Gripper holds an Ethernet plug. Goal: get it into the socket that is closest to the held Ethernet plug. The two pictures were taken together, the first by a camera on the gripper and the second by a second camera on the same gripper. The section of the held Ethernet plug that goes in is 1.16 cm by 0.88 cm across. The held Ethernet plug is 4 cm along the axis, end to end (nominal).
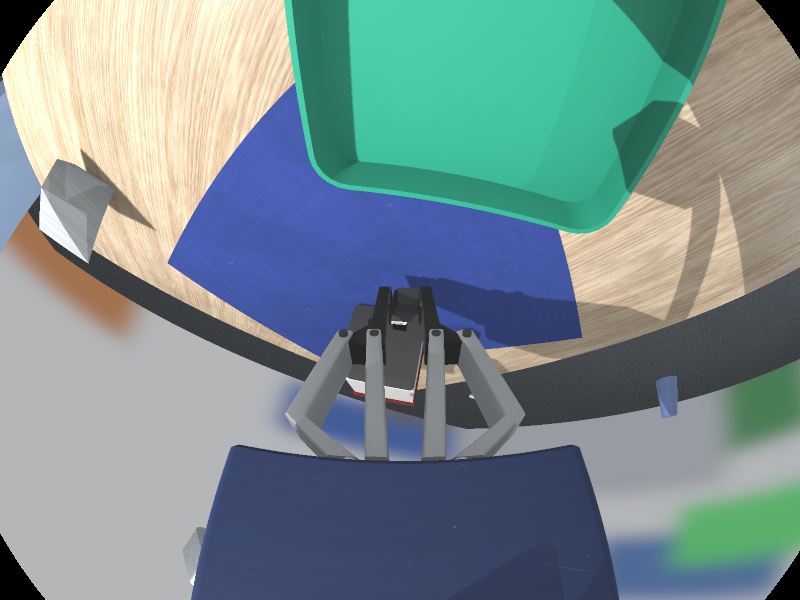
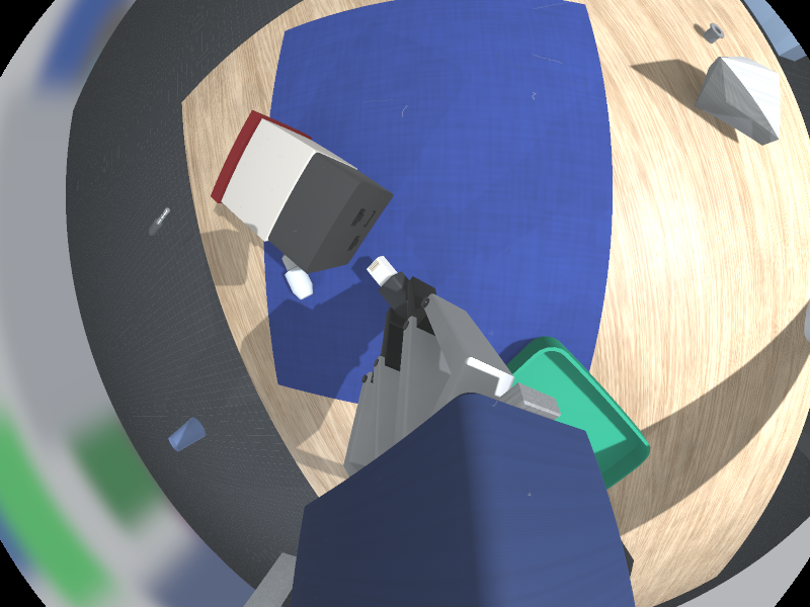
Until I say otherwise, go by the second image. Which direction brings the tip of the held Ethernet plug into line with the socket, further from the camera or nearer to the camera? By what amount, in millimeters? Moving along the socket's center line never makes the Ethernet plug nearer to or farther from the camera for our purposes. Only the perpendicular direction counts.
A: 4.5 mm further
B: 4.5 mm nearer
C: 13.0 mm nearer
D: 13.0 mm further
A
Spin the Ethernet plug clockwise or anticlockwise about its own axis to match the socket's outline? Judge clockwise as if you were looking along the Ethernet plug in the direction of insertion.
Clockwise
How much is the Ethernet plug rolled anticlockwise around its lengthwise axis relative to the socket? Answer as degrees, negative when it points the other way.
+10
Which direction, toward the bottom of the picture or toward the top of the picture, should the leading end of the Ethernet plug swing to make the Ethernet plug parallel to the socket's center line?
Down
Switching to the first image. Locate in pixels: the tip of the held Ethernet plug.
(397, 320)
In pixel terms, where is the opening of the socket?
(399, 326)
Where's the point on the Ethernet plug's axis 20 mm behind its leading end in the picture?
(402, 309)
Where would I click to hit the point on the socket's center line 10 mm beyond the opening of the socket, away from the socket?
(399, 320)
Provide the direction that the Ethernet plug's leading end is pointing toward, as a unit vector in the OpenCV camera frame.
[-0.18, 0.40, 0.90]
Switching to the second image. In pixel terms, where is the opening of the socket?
(353, 243)
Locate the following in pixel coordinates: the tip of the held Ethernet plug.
(374, 262)
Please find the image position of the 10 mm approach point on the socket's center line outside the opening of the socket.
(365, 252)
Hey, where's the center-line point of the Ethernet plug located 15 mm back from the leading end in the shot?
(389, 280)
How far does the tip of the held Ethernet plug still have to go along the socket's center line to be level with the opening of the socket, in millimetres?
20.0 mm
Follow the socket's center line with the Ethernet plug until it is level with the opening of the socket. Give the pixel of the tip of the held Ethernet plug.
(350, 243)
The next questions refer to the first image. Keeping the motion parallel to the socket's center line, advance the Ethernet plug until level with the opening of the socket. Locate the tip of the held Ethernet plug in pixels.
(398, 331)
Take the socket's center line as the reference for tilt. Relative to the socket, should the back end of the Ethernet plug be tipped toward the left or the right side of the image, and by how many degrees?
Toward the left side, 10 degrees
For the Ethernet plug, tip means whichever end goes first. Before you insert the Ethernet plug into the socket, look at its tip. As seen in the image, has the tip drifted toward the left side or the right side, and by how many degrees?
The left side, 10 degrees
